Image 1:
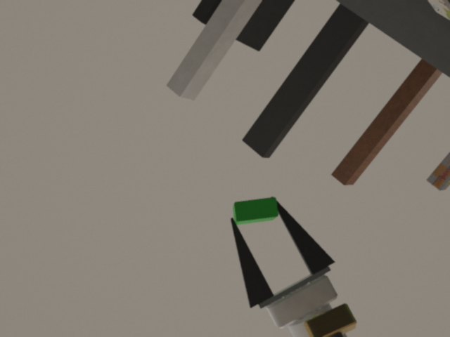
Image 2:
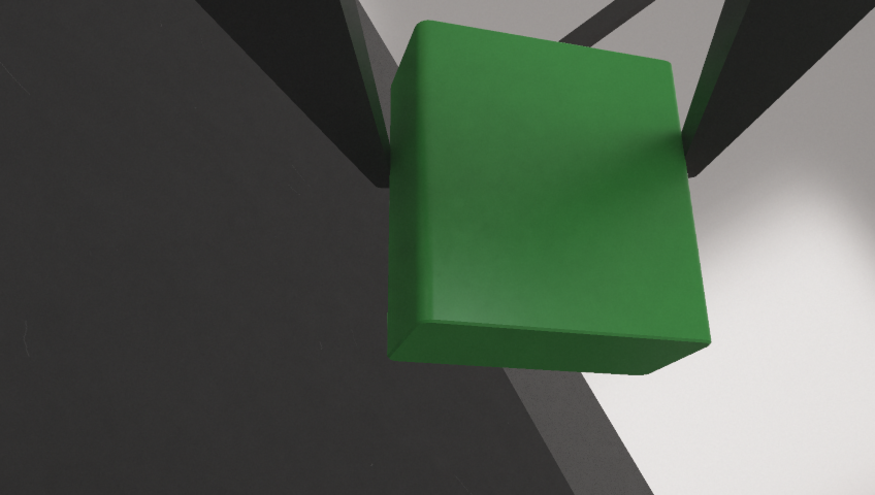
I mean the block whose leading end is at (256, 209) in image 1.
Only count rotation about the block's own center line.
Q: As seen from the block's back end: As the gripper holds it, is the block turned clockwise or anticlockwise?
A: anticlockwise
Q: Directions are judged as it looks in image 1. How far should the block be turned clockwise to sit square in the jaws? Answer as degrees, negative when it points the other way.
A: -20
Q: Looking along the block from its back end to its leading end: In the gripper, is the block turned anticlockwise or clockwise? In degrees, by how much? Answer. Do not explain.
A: 20° anticlockwise
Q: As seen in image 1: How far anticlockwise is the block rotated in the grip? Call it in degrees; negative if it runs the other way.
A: -20
